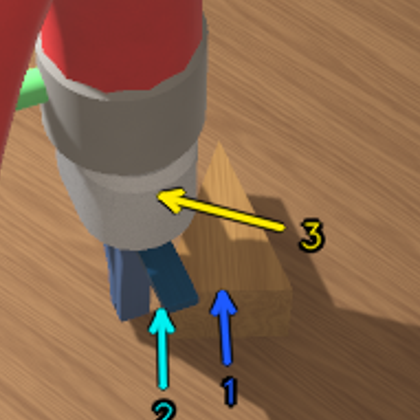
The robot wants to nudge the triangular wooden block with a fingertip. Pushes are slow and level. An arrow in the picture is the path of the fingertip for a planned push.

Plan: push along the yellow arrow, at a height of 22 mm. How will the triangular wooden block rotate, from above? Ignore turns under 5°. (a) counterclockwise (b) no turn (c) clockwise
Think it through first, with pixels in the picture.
The push goes from (281, 227) to (162, 196).
In the picture, it goes mostly left.
The center of mass is at (222, 263).
The push's line passes above the center of mass.
Pushing left, above the center of mass, turns it counterclockwise.
Answer: a
